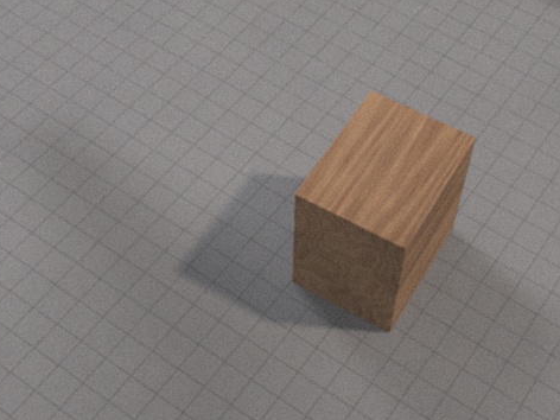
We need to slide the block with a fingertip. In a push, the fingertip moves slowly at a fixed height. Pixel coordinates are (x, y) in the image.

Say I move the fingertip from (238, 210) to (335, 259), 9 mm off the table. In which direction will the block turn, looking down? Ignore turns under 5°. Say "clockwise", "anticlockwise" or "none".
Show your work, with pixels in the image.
In the image, it goes mostly right.
The center of mass is at (380, 212). Projected to the push's height, it's at (376, 239).
The push's line passes below the center of mass.
Pushing right, below the center of mass, turns it counterclockwise.
Answer: anticlockwise
